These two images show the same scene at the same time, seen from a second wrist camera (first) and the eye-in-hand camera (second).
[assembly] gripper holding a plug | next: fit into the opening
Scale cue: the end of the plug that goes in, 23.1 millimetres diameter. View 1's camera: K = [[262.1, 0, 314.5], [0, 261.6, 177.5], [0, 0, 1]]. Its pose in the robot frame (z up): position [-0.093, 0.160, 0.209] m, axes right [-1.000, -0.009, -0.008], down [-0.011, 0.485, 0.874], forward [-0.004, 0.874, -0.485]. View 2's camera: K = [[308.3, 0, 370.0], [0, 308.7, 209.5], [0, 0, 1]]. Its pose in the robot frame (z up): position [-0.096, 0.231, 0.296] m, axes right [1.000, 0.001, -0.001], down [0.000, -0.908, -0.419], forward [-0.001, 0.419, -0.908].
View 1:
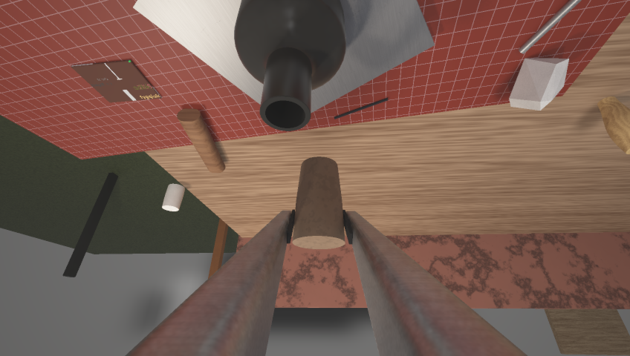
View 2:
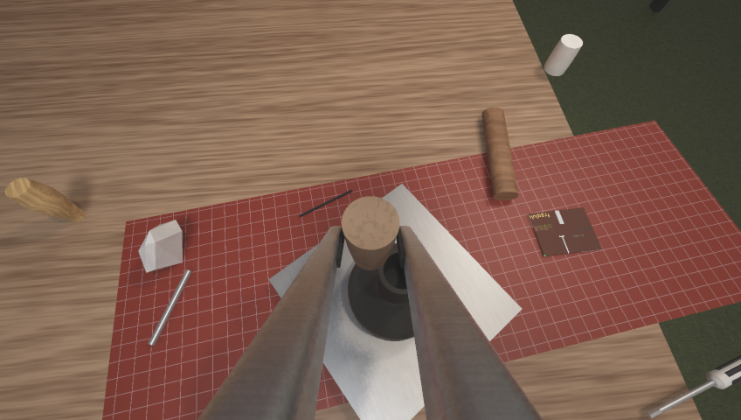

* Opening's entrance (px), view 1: (285, 115)
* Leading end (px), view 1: (319, 166)
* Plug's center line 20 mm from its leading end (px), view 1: (319, 200)
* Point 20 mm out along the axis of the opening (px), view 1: (283, 142)
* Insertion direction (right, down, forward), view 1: [0.01, -0.87, 0.49]
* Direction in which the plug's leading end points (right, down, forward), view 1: [0.02, -0.88, 0.47]
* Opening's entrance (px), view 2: (401, 270)
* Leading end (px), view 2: (370, 252)
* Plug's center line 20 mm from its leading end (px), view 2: (370, 239)
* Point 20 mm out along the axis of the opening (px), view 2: (405, 261)
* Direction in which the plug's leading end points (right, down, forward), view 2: [-0.01, 0.43, 0.90]
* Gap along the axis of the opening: 0.0352 m
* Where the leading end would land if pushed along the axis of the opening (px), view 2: (370, 268)
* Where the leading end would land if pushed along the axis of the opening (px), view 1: (319, 116)

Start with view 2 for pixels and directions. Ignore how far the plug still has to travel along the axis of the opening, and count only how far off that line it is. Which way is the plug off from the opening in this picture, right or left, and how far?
Left, 20.4 mm

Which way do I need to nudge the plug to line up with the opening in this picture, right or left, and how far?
Right, 20.4 mm
